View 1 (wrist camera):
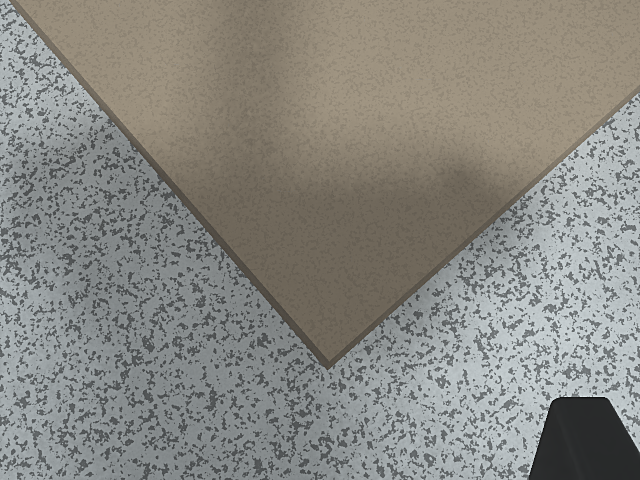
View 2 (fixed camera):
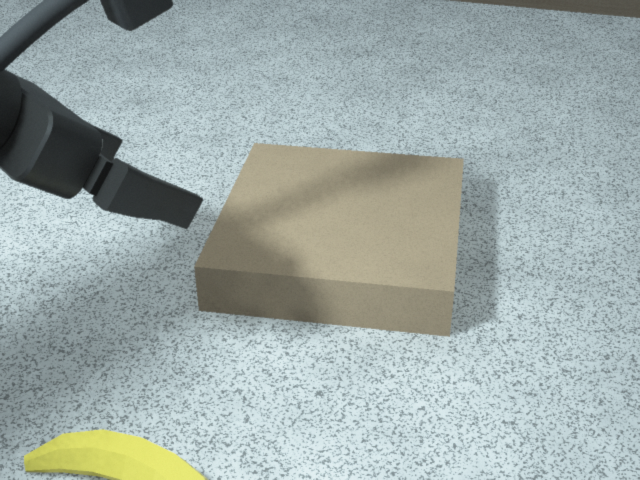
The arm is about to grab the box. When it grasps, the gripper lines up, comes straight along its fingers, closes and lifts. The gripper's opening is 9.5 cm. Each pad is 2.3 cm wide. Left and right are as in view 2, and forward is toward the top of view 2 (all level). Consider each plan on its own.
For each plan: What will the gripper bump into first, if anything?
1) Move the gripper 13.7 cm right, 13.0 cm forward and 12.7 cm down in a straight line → The box
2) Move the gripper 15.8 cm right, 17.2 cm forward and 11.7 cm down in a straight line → The box
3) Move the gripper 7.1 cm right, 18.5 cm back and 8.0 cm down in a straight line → Nothing
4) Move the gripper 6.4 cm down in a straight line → Nothing
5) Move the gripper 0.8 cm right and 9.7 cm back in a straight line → Nothing
